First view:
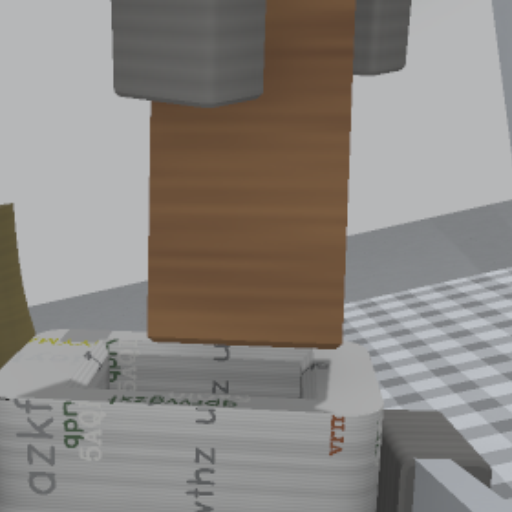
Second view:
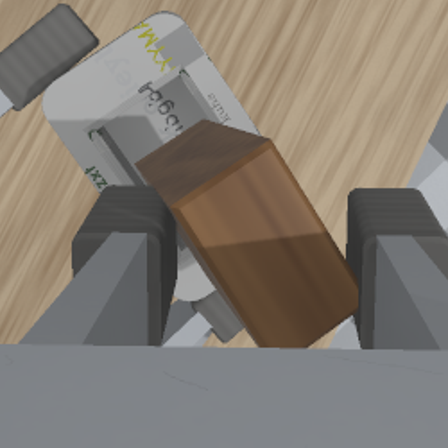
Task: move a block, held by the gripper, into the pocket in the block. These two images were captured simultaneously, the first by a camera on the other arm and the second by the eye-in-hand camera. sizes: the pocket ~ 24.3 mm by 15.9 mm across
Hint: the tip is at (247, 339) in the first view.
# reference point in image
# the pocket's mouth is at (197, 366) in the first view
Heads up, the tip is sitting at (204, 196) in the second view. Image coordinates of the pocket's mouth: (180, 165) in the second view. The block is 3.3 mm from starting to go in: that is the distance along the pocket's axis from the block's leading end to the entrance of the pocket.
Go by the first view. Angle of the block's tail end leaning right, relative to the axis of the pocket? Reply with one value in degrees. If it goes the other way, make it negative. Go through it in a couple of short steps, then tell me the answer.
Tip at (247, 339)
20 mm back along its center line: (252, 164)
If it were straight, that would be at (252, 164)
The difference has a component of 0.6 px right
At about 8.98 px/mm, that's 0.6 / 8.98 = 0.1 mm
Its tail end leans asin(0.1 / 20) = 0° that way
Answer: 0

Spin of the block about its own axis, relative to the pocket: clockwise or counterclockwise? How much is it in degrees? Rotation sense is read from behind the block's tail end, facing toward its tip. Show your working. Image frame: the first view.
Across its tip, its midline runs from (163, 336) to (334, 342)
Matched to the pocket, that would run from (162, 336) to (334, 342)
So it's rolled about 2° clockwise
Answer: clockwise, 2°

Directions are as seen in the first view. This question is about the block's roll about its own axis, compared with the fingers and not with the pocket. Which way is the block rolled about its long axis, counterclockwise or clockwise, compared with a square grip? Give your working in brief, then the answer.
Across its tip, its midline runs from (163, 336) to (334, 342)
Square in the fingers, that would run from (183, 331) to (320, 348)
So it's rolled about 33° counterclockwise
Answer: counterclockwise

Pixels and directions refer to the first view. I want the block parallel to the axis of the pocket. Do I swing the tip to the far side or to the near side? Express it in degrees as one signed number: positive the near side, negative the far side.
-9

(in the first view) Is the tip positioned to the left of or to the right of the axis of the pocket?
right

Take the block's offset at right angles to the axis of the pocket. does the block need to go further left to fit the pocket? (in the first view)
yes
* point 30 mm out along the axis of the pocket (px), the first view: (200, 101)
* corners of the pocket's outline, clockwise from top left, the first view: (108, 342), (301, 350), (303, 394), (79, 383)
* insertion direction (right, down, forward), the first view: [-0.01, 0.97, 0.26]
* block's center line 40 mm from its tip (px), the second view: (263, 246)
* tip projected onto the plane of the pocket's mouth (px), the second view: (203, 192)
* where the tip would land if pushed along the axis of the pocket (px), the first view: (246, 366)
